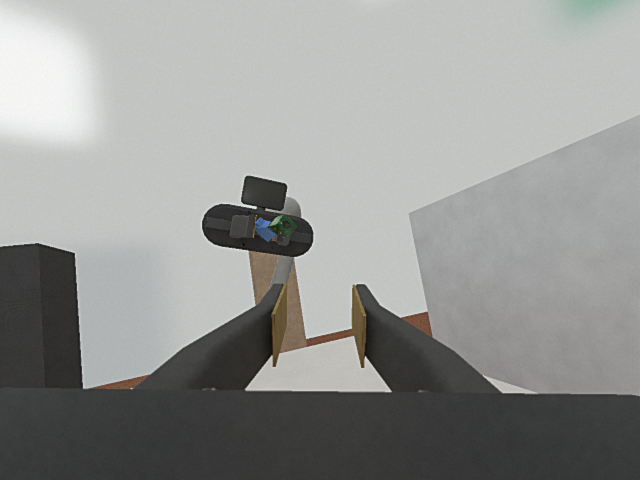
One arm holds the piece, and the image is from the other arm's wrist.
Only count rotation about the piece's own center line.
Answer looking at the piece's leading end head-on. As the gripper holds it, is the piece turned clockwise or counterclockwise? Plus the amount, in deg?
30.3 degrees clockwise
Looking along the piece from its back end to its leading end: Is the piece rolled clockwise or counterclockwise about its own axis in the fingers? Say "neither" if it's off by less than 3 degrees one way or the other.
counterclockwise
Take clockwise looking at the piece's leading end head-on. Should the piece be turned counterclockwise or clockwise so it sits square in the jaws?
counterclockwise
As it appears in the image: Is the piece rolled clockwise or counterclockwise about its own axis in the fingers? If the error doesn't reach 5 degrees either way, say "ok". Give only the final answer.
clockwise
